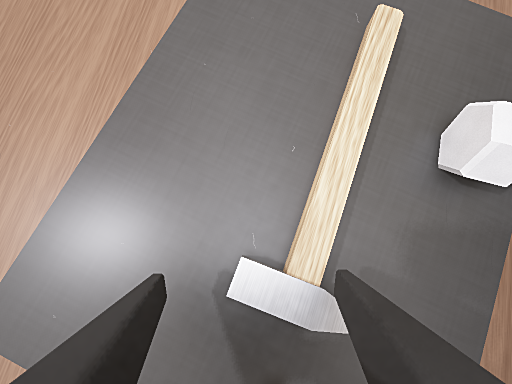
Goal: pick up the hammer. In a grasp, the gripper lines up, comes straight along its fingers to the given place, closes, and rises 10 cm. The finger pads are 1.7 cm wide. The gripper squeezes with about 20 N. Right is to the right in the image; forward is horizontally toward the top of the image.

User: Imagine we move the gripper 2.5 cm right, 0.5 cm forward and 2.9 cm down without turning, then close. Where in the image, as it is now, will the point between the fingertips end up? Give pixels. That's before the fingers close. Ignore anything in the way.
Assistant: (289, 268)

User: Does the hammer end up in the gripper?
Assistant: Yes.

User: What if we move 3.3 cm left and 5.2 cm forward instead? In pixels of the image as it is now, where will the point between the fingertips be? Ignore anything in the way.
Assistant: (192, 188)

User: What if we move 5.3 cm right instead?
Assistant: (351, 283)
